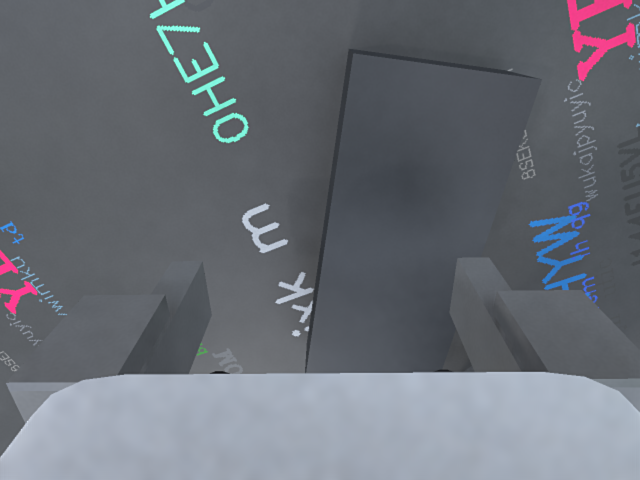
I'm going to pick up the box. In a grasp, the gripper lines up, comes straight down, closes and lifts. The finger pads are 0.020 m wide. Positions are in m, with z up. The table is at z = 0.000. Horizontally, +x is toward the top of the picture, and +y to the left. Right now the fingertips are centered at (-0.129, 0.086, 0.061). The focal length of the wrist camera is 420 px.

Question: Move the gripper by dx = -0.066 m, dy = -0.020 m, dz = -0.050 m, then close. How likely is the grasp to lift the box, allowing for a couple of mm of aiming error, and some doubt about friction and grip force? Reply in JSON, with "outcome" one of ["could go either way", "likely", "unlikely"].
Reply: {"outcome": "likely"}
